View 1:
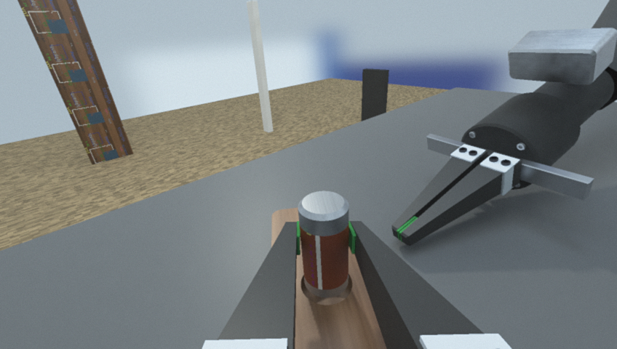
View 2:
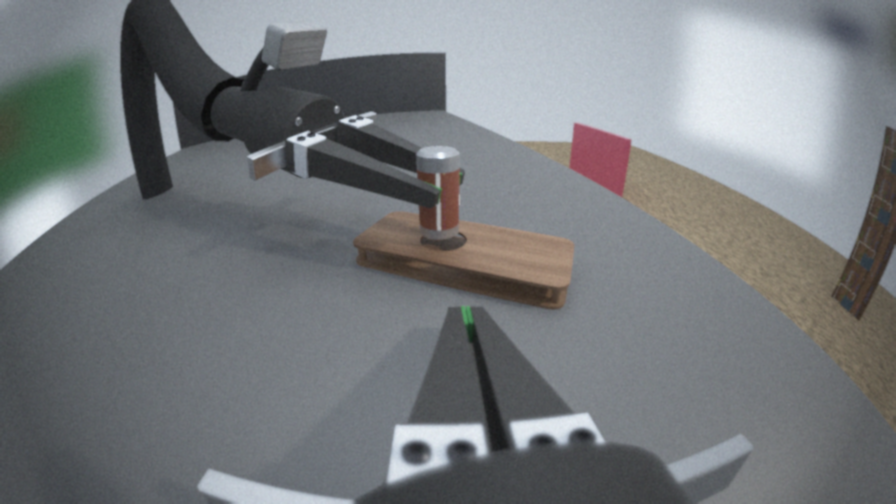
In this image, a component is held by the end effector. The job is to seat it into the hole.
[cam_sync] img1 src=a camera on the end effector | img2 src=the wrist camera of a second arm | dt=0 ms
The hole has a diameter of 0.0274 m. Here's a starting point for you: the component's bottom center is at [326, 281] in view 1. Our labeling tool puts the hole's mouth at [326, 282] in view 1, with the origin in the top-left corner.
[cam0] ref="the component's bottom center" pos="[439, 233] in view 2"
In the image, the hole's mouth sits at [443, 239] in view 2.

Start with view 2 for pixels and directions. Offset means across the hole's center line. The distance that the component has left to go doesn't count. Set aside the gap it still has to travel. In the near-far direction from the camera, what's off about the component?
It's too far from the camera.
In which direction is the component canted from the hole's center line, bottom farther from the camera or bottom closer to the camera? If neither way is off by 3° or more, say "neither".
neither
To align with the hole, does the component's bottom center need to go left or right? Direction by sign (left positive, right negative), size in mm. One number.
-2.2
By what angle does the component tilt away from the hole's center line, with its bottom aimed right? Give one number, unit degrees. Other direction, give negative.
0
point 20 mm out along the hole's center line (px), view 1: [325, 254]
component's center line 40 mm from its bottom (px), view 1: [323, 218]
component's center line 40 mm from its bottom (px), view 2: [438, 166]
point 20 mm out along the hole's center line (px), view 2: [442, 207]
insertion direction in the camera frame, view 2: [0.01, 0.87, 0.50]
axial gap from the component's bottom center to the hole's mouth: 3.3 mm
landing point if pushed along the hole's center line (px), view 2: [439, 238]
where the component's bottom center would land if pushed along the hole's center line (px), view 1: [326, 286]
